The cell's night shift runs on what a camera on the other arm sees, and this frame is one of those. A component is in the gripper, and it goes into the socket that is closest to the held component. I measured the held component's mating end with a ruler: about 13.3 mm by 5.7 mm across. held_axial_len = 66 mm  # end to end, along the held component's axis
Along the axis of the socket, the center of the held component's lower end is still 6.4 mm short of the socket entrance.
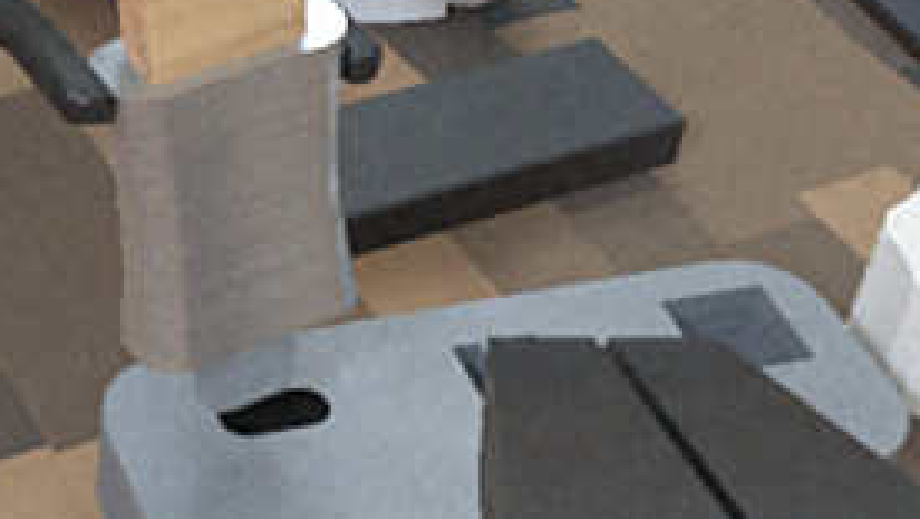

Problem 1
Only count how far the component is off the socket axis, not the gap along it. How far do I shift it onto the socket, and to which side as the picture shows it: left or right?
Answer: 4 mm to the right
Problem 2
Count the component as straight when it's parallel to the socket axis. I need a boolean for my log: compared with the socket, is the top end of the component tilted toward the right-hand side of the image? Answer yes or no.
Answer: no
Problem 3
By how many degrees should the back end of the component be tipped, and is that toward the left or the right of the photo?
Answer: 10°, toward the right.
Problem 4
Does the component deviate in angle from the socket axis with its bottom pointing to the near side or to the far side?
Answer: near side
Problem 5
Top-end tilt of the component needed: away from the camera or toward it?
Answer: The top end needs tilting 2° toward the camera.
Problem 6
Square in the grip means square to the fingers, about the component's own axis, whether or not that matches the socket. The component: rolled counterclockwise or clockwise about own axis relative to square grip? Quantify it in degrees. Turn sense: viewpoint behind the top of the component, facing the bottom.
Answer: 0°
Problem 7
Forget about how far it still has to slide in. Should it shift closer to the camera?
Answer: No
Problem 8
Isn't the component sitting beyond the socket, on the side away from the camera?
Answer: No
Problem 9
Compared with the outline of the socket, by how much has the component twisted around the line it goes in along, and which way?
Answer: Anticlockwise, 7°.
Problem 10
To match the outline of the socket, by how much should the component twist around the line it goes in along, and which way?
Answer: Clockwise, 7°.
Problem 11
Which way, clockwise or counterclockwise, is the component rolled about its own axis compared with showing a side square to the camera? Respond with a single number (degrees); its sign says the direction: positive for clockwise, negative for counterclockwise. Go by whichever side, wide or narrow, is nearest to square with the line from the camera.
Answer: -24
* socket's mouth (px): (274, 411)
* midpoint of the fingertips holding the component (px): (235, 90)
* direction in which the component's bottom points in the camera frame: [0.12, 0.76, 0.64]
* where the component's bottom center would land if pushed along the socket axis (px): (240, 427)
